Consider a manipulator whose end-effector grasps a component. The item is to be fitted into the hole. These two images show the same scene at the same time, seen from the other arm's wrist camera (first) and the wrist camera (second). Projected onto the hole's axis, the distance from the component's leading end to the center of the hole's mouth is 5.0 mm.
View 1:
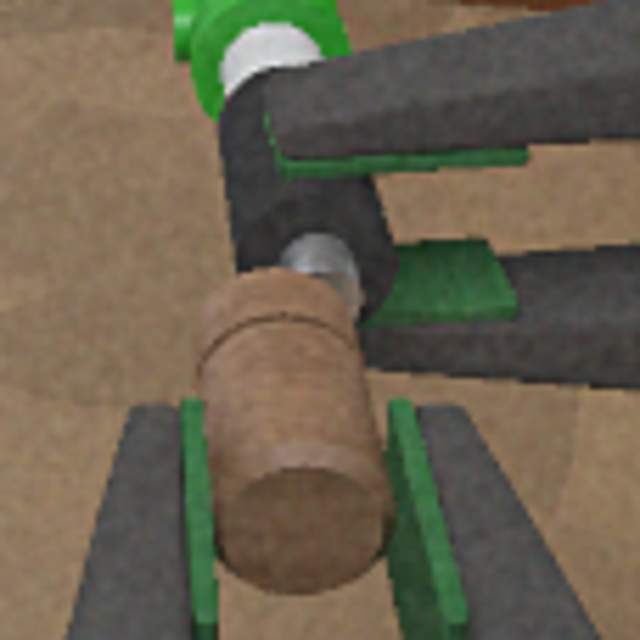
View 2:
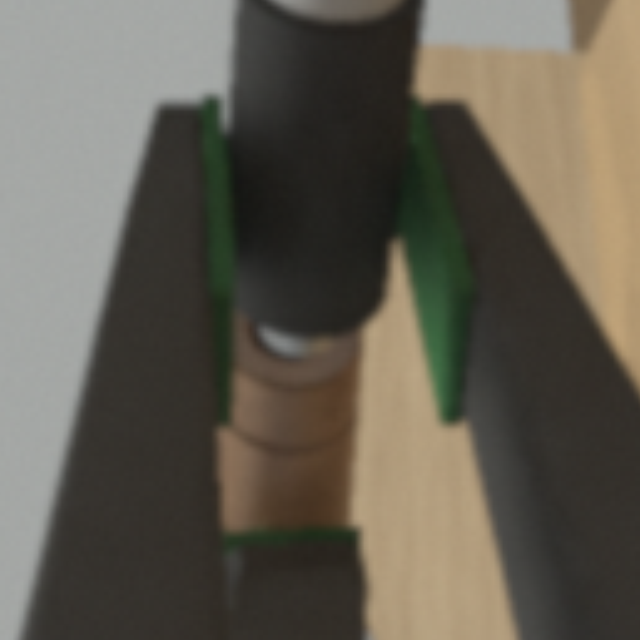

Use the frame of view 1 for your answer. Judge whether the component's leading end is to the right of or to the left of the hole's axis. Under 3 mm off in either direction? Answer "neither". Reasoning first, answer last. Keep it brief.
Tip at (324, 301), hole at (272, 335)
Gap along the axis ≈ 5.0 mm
Pushed straight in, it lands at (331, 334)
Its miss has a component of 57.6 px right
Scale that way ≈ 12.24 px/mm
Offset = 57.6 / 12.24 = 4.7 mm
Answer: right
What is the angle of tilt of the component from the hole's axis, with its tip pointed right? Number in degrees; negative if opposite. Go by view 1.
0
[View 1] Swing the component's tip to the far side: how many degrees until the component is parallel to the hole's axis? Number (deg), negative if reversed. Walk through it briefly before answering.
Tip at (324, 301)
50 mm back along its center line: (273, 72)
If it were straight, that would be at (273, 57)
The difference has a component of 14.3 px to the far side
At about 8.02 px/mm, that's 14.3 / 8.02 = 1.8 mm
Its back end leans asin(1.8 / 50) = 2° that way, so its tip points to the near side
Answer: 2
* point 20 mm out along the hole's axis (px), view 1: (254, 213)
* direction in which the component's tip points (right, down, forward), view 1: [0.00, 0.34, -0.94]
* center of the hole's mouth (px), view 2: (289, 325)
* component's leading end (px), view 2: (297, 326)
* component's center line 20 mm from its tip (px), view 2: (316, 137)
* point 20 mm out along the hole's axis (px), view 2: (297, 146)
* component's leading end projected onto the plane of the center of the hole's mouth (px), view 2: (295, 369)
